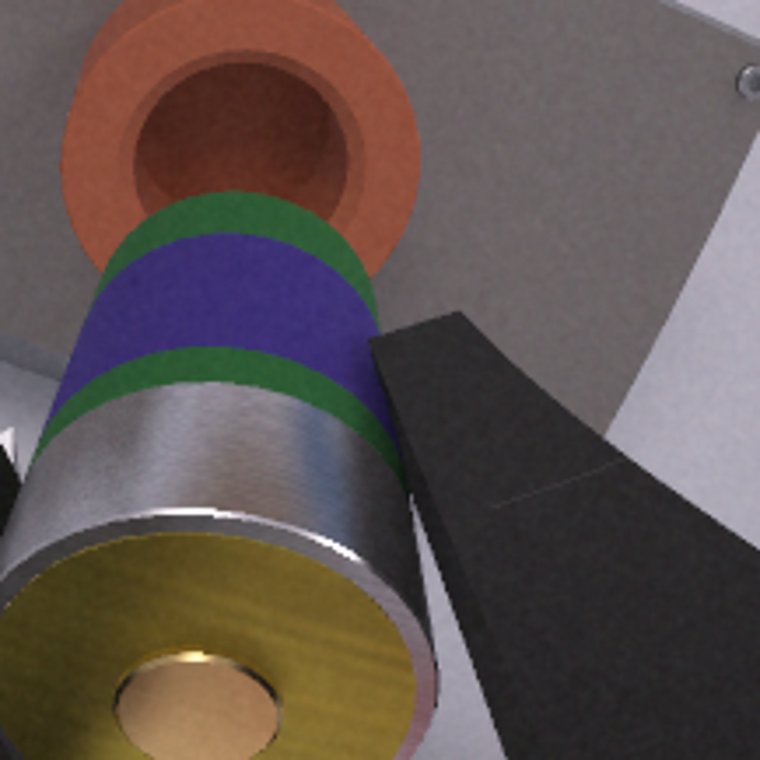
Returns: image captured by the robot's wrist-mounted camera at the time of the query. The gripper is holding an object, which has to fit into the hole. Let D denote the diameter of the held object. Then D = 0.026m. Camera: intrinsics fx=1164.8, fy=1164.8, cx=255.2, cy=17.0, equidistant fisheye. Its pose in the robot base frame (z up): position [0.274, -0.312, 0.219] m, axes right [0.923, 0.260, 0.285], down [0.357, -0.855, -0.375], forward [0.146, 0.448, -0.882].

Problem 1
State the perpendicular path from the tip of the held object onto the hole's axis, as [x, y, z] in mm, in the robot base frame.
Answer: [2.1, 3.0, 2.1]
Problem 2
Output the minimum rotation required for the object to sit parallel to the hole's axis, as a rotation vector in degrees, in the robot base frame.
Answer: [-2, 5, 3]
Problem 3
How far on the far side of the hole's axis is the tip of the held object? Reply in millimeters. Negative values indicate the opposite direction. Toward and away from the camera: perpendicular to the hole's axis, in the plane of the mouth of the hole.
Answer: +1.9
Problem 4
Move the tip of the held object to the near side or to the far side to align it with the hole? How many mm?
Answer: 1.9 mm to the near side
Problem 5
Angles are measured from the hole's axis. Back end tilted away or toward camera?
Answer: toward
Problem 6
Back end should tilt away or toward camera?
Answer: away
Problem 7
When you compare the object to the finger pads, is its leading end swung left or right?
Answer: Right
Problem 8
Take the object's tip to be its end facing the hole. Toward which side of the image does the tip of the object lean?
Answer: Right
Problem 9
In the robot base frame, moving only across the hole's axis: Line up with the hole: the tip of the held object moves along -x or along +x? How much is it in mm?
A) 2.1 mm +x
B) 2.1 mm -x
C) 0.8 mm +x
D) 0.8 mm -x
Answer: A
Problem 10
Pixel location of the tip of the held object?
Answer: (235, 322)
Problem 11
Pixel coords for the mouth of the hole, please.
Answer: (242, 172)
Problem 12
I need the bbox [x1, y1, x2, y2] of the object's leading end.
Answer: [95, 190, 376, 442]
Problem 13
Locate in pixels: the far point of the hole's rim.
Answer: (261, 270)
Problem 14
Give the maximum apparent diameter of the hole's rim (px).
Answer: 218
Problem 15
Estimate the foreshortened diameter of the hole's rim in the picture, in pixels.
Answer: 204
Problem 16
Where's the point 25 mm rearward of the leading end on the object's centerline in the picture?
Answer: (221, 466)
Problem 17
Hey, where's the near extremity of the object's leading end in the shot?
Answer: (209, 191)
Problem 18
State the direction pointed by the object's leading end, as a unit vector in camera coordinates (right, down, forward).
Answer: [0.02, -0.18, 0.98]
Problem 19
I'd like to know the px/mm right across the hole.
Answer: 8.3
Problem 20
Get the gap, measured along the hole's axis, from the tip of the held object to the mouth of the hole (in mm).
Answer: 36.4
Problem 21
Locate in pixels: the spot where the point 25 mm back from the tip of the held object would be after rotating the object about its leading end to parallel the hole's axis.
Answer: (258, 468)
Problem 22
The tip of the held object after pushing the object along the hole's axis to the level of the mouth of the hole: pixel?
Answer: (215, 192)
